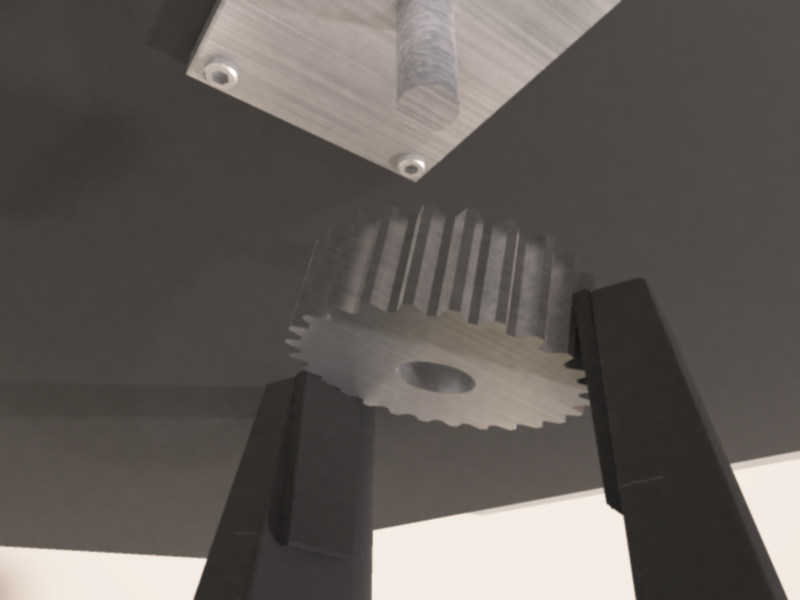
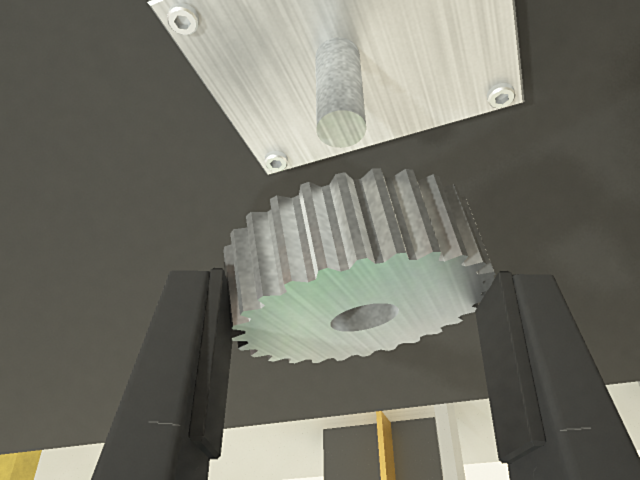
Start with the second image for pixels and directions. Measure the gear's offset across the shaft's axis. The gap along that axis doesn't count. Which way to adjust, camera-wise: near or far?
Far.
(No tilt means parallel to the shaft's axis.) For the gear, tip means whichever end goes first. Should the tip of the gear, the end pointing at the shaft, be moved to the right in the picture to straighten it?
Yes
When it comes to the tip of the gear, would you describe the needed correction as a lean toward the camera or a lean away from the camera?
Away
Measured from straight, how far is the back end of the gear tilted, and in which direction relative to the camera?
6°, away from the camera
